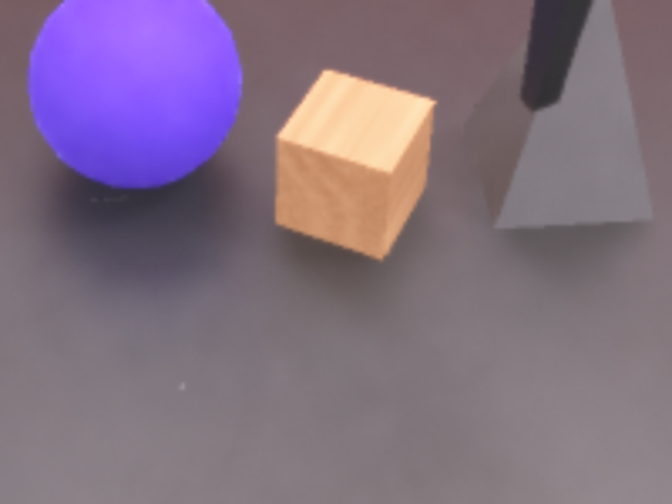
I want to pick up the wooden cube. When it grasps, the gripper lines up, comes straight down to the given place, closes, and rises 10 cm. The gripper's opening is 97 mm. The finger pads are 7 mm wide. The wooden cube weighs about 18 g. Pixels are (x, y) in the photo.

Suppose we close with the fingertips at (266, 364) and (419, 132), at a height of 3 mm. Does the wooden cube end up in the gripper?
Yes.
